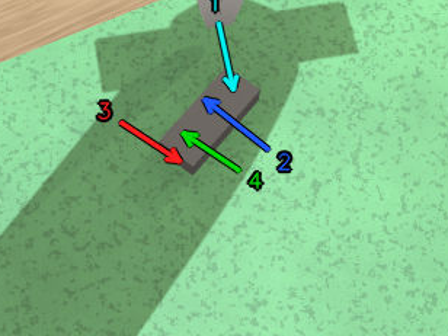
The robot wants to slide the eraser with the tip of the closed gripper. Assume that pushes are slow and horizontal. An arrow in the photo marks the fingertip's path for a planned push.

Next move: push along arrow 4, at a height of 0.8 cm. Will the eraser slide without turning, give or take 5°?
No.
